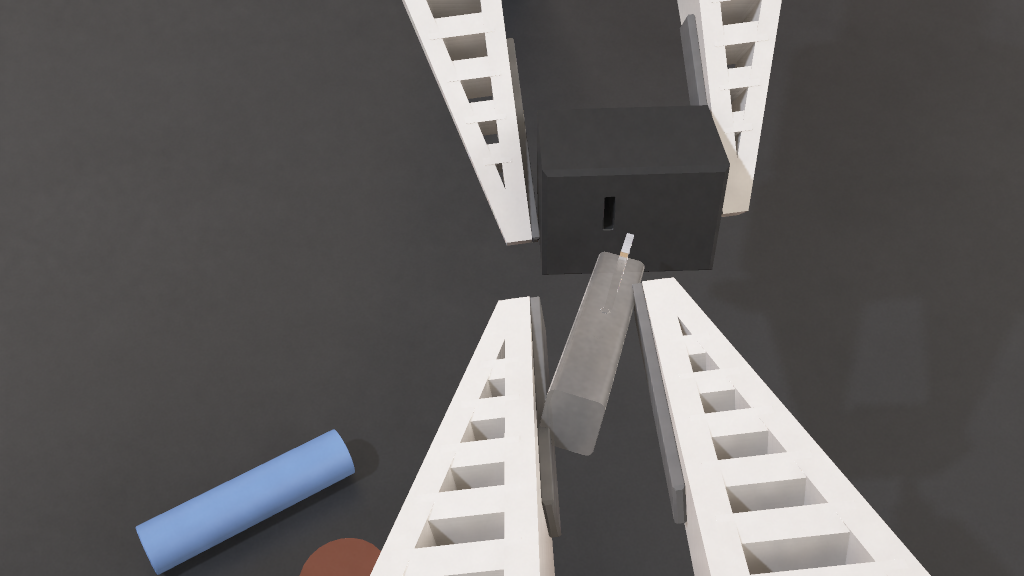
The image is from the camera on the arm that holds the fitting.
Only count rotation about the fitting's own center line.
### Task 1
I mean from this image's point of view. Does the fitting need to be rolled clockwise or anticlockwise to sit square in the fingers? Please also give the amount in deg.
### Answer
Anticlockwise, 19°

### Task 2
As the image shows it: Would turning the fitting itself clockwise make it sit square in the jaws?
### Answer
No

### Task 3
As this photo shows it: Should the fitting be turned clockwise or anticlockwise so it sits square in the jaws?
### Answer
Anticlockwise
